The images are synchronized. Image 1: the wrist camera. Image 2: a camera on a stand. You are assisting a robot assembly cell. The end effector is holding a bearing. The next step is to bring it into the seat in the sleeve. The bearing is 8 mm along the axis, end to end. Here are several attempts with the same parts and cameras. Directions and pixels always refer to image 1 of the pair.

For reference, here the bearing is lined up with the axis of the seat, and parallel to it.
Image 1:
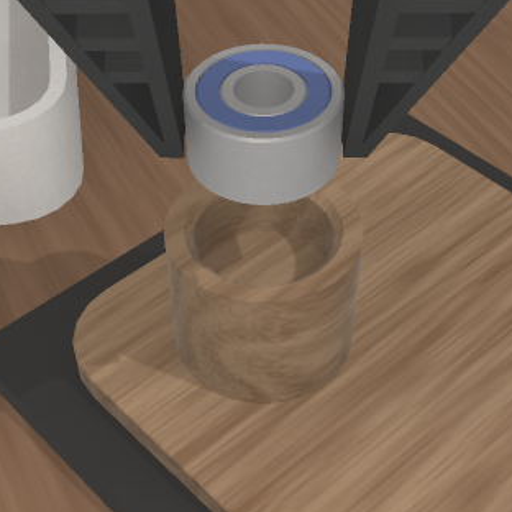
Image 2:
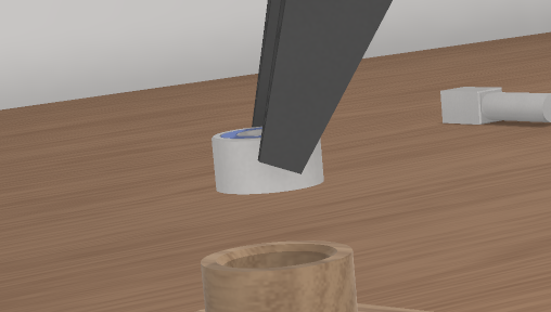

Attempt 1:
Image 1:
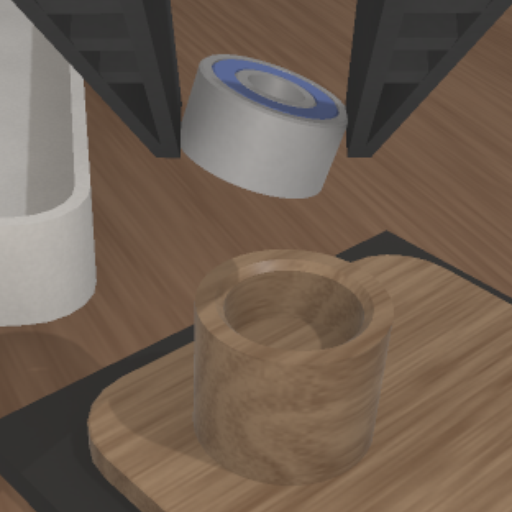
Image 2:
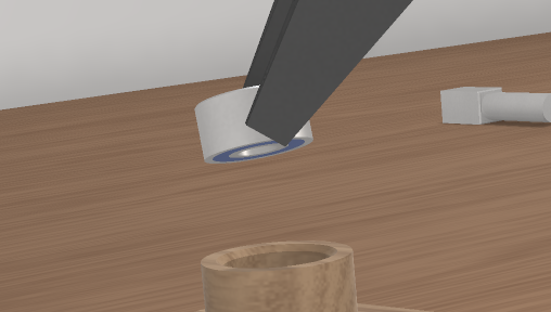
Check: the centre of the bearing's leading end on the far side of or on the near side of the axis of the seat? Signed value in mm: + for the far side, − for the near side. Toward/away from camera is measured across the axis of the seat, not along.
1
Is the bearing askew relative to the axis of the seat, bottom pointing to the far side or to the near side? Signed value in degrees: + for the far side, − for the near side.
-6.0
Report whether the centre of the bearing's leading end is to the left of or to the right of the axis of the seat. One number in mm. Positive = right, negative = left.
-6
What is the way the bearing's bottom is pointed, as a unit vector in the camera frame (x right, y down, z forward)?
[-0.32, 0.78, 0.53]

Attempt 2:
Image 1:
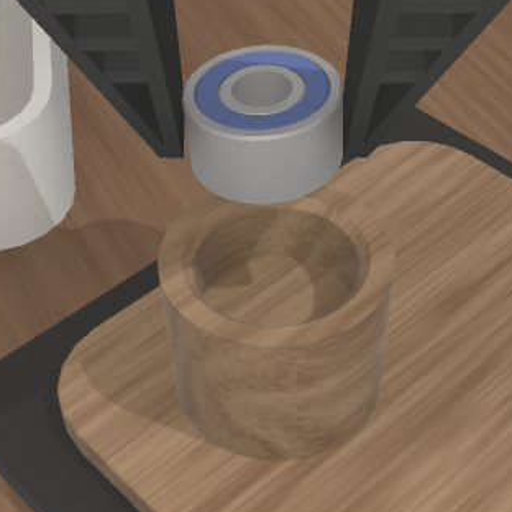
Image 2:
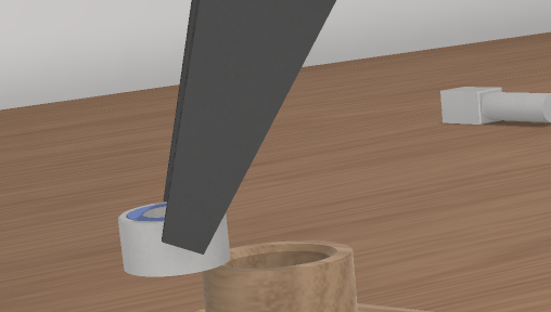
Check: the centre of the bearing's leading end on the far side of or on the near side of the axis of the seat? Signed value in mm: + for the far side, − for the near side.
16
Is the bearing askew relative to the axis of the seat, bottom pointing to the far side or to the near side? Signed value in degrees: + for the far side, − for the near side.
-1.1
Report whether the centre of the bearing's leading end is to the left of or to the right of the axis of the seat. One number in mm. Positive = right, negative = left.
-1
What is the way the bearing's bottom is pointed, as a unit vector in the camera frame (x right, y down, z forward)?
[0.07, 0.64, 0.77]

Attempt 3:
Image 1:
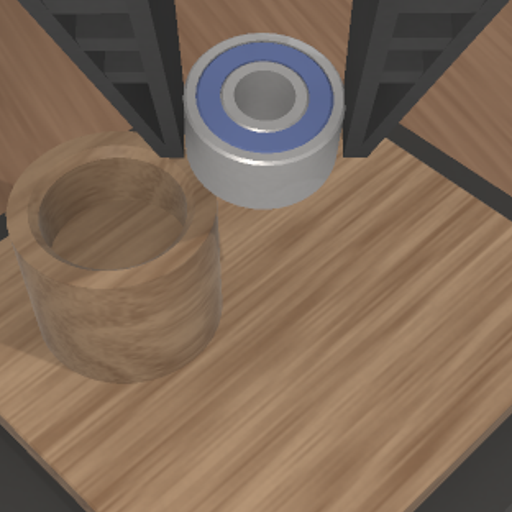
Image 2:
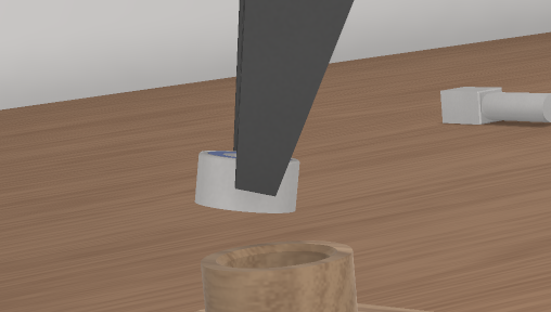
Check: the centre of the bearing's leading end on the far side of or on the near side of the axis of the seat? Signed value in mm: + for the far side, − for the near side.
2
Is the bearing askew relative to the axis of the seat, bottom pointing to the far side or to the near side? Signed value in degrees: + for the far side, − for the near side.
10.3
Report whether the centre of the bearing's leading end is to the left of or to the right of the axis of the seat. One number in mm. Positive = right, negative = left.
17
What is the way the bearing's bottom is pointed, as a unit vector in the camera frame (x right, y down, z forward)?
[-0.04, 0.38, 0.92]

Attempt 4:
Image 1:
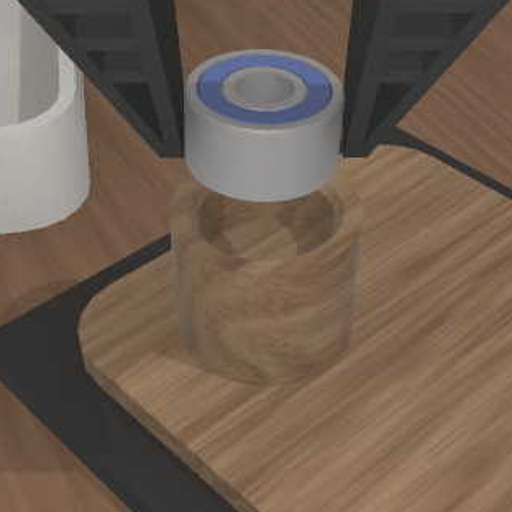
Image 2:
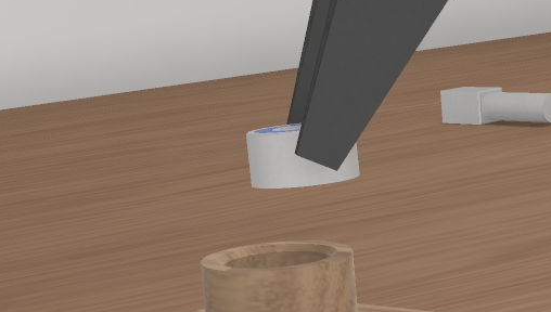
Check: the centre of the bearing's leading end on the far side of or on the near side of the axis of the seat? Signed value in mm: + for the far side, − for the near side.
-6
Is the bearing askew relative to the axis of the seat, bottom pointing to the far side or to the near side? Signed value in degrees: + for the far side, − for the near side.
-0.9
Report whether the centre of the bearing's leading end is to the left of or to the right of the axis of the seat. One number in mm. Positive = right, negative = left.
-1
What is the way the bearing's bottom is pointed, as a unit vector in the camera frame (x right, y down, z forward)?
[-0.03, 0.69, 0.72]

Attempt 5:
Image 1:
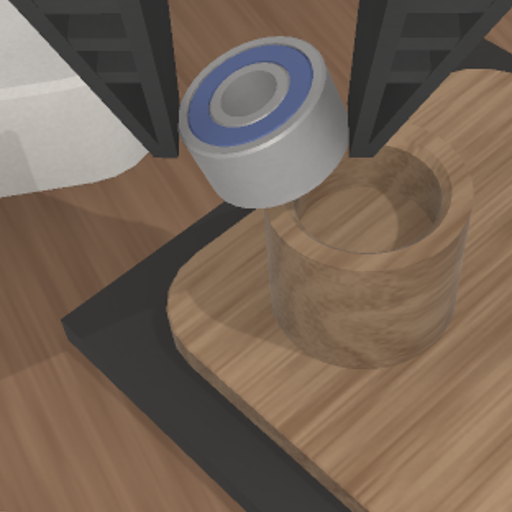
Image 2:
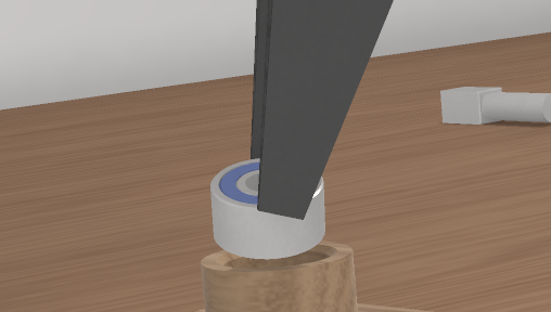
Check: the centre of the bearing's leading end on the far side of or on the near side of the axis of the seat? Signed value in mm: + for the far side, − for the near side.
1
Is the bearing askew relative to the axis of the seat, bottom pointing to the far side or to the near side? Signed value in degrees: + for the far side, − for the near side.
1.4
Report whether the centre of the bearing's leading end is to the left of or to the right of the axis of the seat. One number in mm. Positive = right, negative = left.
-10
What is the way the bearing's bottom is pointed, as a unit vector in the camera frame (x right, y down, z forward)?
[0.38, 0.49, 0.78]
